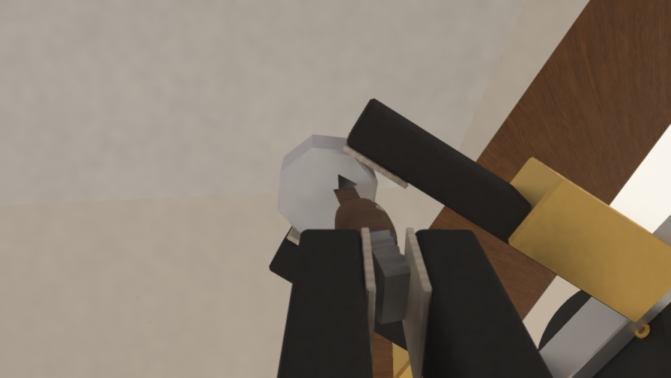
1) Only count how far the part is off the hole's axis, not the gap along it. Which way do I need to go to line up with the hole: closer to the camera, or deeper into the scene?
Closer to the camera.
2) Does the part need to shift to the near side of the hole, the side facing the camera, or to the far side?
near
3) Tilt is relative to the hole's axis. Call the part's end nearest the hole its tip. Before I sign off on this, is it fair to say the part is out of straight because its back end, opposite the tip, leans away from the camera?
Yes
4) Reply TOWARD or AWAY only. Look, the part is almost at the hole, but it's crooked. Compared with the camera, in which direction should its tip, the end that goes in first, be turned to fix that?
AWAY
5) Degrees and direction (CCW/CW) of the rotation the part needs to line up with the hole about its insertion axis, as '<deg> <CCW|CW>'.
30 CW
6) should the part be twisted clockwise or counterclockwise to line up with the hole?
clockwise
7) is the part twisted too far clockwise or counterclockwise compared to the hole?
counterclockwise
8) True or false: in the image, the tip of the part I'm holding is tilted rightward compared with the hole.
False
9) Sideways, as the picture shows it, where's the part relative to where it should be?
Too far left
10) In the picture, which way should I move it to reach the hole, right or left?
right
